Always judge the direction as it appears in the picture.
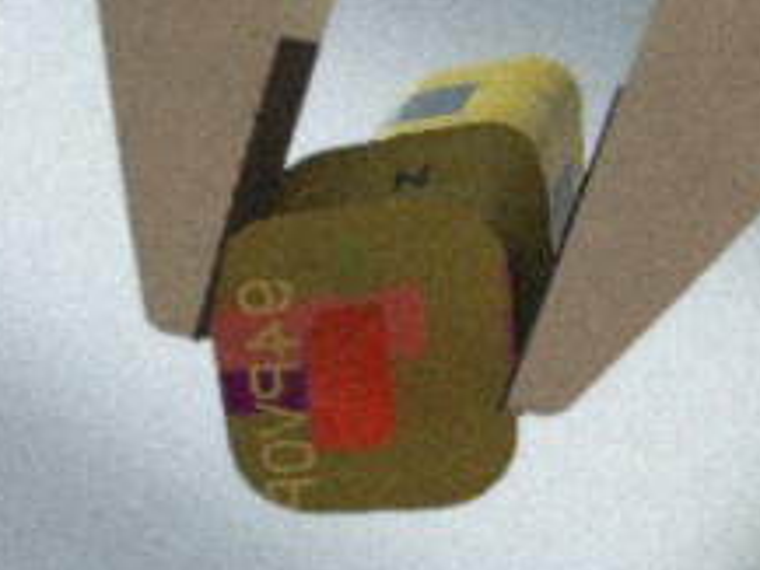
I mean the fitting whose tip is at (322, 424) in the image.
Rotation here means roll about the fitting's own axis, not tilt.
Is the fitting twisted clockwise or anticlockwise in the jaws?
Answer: anticlockwise
